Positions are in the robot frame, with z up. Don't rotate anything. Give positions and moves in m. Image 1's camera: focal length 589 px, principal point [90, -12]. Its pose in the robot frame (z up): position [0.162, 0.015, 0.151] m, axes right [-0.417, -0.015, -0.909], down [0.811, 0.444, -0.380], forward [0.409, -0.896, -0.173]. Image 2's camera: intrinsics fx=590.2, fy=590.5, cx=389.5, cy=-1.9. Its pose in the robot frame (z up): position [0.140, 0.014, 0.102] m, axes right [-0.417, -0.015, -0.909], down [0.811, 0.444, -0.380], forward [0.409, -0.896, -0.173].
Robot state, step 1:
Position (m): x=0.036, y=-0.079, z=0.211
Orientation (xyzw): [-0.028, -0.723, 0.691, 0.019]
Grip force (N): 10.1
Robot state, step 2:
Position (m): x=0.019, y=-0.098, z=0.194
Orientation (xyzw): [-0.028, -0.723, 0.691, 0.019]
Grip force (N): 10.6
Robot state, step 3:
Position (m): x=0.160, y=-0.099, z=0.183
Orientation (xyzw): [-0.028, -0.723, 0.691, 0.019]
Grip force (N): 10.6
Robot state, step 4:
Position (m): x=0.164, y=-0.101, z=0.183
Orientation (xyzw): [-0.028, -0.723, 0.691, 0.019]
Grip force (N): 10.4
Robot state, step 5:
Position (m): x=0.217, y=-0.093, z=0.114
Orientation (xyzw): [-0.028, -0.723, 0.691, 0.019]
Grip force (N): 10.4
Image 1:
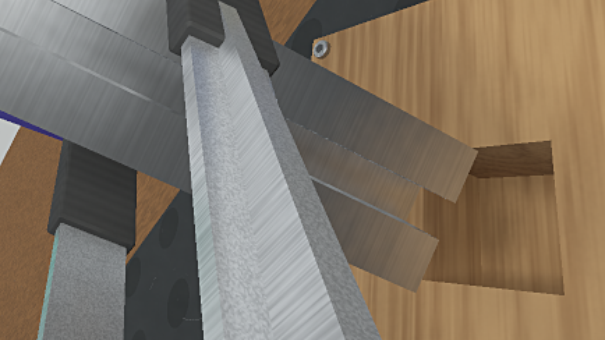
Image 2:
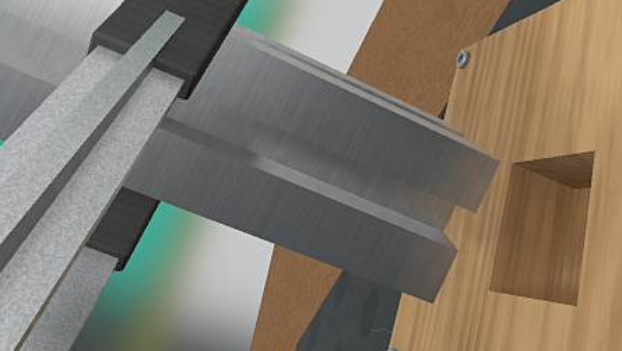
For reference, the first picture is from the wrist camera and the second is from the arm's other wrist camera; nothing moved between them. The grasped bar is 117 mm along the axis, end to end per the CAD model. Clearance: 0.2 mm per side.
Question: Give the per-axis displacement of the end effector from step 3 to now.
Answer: x=0.057, y=0.006, z=-0.069

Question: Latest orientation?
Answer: [-0.028, -0.723, 0.691, 0.019]

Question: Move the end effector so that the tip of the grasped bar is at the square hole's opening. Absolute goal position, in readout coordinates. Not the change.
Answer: x=0.213, y=-0.093, z=0.091

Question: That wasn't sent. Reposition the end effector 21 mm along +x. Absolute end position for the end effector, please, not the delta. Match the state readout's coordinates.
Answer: x=0.238, y=-0.093, z=0.114
